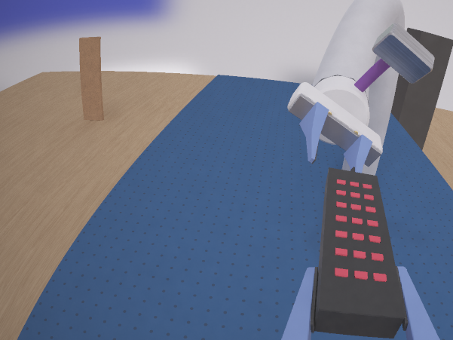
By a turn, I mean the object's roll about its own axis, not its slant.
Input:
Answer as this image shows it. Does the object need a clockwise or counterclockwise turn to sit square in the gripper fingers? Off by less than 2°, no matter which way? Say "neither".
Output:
counterclockwise
